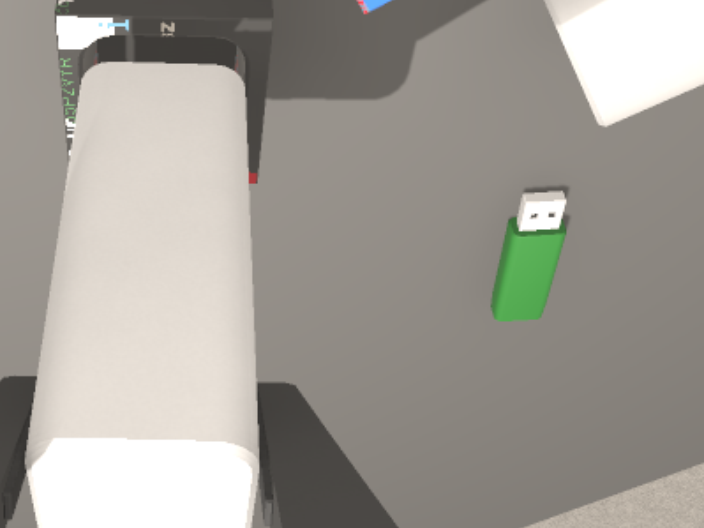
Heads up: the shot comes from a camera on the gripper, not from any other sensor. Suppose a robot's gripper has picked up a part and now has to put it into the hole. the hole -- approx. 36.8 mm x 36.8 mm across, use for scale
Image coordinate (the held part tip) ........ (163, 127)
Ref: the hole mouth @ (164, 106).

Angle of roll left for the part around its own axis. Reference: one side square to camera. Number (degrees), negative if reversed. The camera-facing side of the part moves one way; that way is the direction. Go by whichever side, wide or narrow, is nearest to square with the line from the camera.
2

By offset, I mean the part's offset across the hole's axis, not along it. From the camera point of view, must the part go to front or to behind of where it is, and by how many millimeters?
To front, 1 mm

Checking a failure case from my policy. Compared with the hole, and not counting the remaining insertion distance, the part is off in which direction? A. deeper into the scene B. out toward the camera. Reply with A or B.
A

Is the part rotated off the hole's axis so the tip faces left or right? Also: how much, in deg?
1 degree right

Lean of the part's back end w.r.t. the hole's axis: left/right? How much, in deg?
1 degree left
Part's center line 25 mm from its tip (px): (159, 201)
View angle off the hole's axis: 37 degrees
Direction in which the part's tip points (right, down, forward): [0.02, -0.75, 0.66]
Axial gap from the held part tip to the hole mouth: 6 mm
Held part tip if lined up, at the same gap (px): (163, 123)
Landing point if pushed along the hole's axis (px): (163, 110)
